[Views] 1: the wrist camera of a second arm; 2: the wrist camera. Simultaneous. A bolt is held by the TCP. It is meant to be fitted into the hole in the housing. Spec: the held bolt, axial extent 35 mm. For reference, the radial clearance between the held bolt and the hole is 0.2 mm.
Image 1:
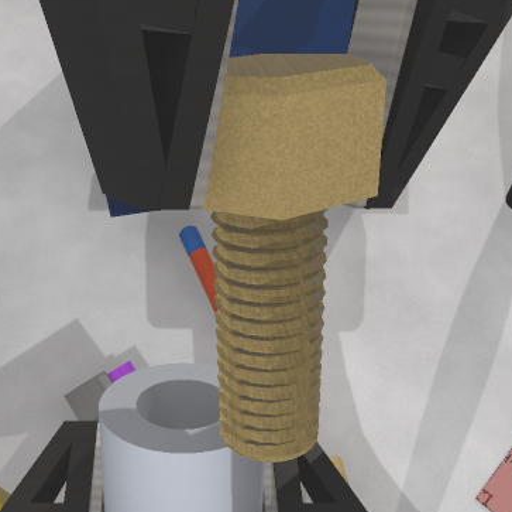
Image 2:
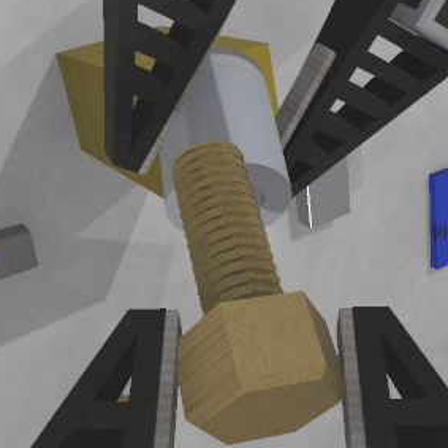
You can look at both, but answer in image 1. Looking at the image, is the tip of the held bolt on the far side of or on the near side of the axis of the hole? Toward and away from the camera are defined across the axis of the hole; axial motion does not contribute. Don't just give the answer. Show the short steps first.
Image 1: tip at x=269, y=432, hole at x=183, y=402
Image 2: tip at x=207, y=163, hole at x=229, y=203
Let g be the gap along the axis, d the offset away from image 1's camera, and s the offset to the right in image 1
s ≈ 9.0 mm
In image 1 it looks -2.9 mm out along the axis: 0.85 g + 0.52 d - 0.04 s = -2.9
In image 2 it looks -2.0 mm across the axis (right is positive): -0.72 d - 0.69 s = -2.0
Solving: g = 0.6 mm, d = -5.8 mm
Final answer: Near side

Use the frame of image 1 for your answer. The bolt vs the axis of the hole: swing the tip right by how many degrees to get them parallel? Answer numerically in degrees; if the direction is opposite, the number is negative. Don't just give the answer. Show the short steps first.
Tip at x=269, y=432
30 mm back along its center line: x=269, y=127
If it were straight, that would be at x=287, y=123
The difference has a component of 19.9 px left
At about 12.43 px/mm, that's 19.9 / 12.43 = 1.6 mm
Its rear end leans asin(1.6 / 30) = 3° that way, so its tip points right
Final answer: -3

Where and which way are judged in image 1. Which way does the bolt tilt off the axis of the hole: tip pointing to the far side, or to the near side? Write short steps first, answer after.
Tip at x=269, y=432
30 mm back along its center line: x=269, y=127
If it were straight, that would be at x=287, y=123
The difference has a component of 3.2 px to the near side
At about 1.86 px/mm, that's 3.2 / 1.86 = 1.7 mm
Its rear end leans asin(1.7 / 30) = 3° that way, so its tip points to the far side
Final answer: Far side
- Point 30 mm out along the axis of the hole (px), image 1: x=183, y=119
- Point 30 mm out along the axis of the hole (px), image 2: x=263, y=403
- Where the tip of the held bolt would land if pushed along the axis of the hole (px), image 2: x=206, y=160
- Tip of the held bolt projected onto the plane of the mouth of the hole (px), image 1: x=268, y=436

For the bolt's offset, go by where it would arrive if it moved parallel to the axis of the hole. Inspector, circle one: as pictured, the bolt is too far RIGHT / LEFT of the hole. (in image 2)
Left

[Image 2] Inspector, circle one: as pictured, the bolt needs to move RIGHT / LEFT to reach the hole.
Right
